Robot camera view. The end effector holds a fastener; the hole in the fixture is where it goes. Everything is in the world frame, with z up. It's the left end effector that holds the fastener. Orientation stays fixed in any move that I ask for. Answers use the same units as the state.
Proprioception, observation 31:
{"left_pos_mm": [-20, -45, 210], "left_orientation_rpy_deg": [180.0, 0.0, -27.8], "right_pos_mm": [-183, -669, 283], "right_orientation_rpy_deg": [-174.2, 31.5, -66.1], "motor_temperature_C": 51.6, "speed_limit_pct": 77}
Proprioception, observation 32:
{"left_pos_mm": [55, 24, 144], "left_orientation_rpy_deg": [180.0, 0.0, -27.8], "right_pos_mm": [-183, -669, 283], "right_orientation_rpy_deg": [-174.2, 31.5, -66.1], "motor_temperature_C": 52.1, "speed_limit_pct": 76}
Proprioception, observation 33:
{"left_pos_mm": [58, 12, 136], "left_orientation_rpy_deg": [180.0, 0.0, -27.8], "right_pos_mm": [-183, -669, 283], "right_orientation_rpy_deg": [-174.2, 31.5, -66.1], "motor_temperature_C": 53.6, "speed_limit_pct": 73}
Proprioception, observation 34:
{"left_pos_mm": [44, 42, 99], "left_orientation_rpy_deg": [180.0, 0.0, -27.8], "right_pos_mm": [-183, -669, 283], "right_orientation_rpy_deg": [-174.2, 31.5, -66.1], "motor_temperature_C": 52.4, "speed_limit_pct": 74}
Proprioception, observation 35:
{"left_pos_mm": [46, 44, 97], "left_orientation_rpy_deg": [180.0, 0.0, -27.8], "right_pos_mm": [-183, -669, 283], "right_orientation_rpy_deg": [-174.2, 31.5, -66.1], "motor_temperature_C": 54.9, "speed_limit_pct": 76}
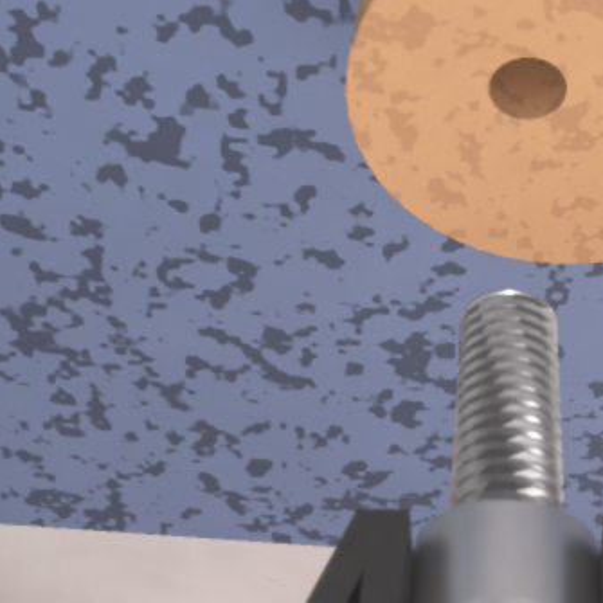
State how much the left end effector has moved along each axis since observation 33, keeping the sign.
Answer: [-12, 32, -39]
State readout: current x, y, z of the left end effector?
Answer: [46, 44, 97]
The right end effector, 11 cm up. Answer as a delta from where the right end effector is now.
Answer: [0, 0, 110]
